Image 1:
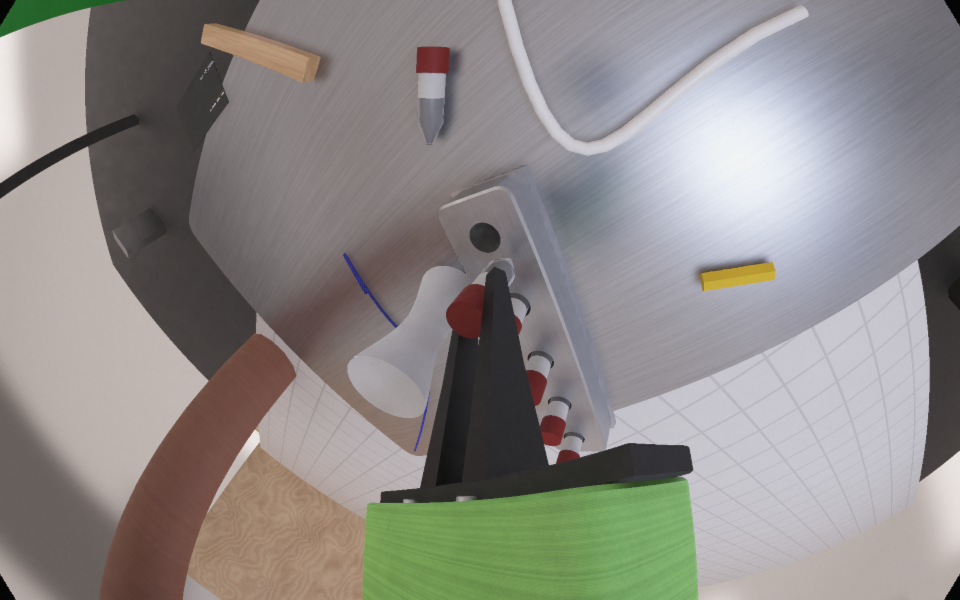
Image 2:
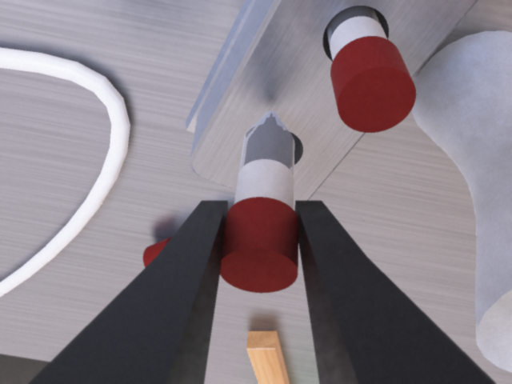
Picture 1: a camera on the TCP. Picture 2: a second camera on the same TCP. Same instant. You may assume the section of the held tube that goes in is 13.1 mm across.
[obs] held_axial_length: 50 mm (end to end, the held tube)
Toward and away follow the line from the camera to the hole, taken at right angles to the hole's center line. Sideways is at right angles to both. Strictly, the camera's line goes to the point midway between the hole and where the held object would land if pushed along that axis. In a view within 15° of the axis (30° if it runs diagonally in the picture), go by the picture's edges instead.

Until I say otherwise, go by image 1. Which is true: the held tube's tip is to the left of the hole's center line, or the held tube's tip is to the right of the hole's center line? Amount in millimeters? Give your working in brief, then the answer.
Tip at x=508, y=261, hole at x=484, y=237
Gap along the axis ≈ 4.0 mm
Pushed straight in, it lands at x=511, y=257
Its miss has a component of 32.8 px right
Scale that way ≈ 2.08 px/mm
Offset = 32.8 / 2.08 = 15.8 mm
=> 15.8 mm right

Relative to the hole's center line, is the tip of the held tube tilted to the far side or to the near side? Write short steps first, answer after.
If it were straight, the held tube would be seen about 35° from end-on
It's seen about 31° from end-on
Its rear end leans 35 - 31 = 4° to the near side, so its tip points to the far side
=> far side
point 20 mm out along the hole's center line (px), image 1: x=468, y=257
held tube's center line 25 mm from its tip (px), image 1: x=490, y=286
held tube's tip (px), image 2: x=271, y=115
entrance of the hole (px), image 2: x=276, y=150
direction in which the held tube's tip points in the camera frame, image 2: [0.08, -0.73, 0.68]
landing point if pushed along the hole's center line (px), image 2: x=271, y=107

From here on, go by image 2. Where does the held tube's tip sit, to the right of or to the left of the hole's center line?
left

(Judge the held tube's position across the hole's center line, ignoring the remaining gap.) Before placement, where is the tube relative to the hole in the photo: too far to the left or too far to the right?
It's too far to the left.
